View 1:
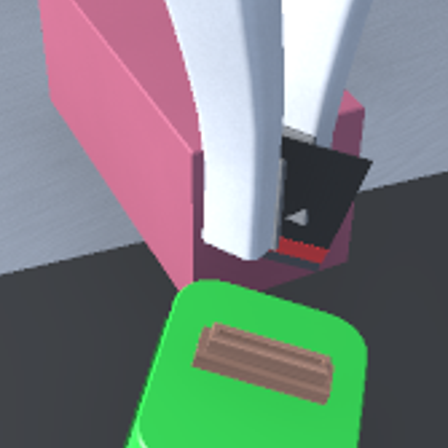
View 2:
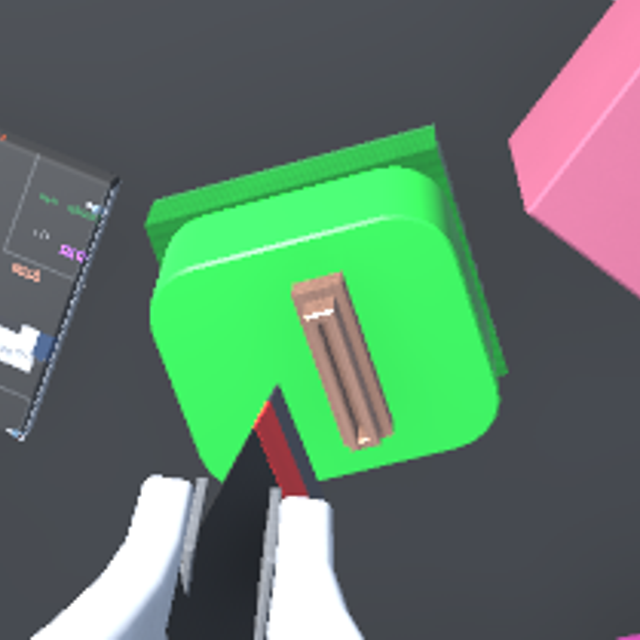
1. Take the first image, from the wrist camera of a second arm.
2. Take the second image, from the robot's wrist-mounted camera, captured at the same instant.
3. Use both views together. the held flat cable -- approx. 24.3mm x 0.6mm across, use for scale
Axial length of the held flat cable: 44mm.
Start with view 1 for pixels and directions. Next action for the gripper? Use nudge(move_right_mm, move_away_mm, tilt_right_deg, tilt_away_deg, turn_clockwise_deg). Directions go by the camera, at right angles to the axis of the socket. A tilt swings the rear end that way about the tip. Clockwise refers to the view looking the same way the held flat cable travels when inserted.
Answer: nudge(9.4, 4.1, -1, 18, 3)
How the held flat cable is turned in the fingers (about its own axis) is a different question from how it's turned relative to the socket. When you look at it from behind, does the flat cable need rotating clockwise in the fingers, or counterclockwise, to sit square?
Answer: clockwise
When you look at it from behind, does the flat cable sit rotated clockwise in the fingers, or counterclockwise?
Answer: counterclockwise
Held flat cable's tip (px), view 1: (263, 257)
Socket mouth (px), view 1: (272, 347)
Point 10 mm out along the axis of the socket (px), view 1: (283, 319)
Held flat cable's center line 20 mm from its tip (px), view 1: (282, 210)
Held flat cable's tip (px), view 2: (303, 449)
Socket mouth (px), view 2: (342, 382)
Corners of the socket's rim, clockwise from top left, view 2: (317, 325), (326, 322), (367, 439), (358, 441)
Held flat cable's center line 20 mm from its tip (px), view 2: (257, 544)
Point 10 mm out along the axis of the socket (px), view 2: (341, 417)
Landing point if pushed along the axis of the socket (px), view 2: (311, 341)
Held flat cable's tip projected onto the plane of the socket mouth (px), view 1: (230, 344)
